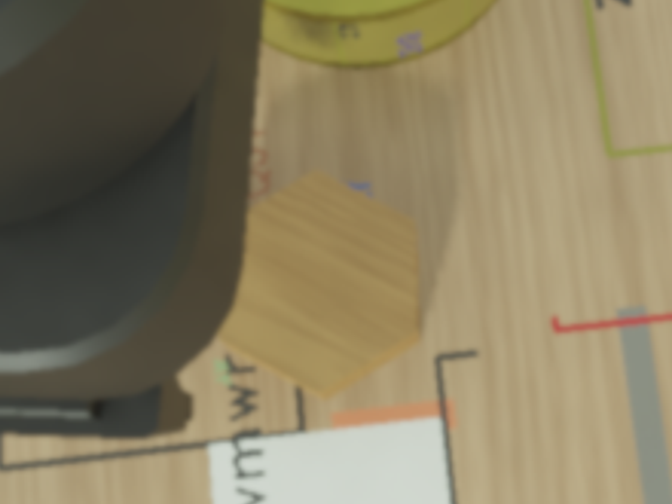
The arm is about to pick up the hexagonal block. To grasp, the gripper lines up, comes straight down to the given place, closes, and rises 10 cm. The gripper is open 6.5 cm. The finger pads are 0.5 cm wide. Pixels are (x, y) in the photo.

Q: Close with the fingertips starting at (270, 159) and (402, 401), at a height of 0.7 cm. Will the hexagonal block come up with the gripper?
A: Yes
